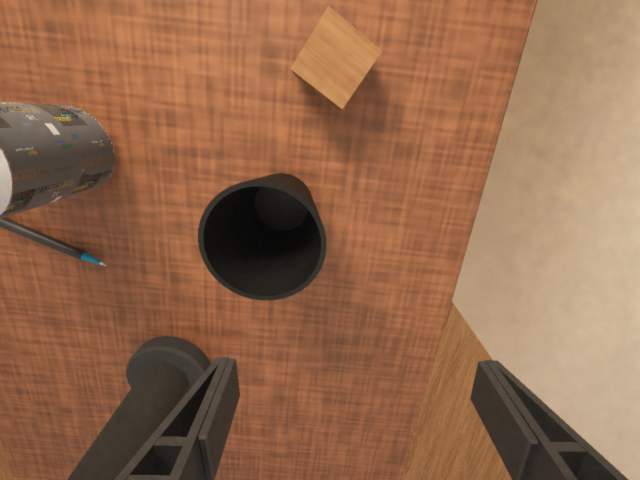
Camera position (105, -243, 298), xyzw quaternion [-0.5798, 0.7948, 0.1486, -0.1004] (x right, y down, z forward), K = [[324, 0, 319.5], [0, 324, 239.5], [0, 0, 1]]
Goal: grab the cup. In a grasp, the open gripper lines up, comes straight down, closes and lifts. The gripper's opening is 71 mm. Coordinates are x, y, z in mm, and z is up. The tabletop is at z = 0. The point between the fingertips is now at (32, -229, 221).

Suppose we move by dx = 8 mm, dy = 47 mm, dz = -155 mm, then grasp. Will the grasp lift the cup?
No.
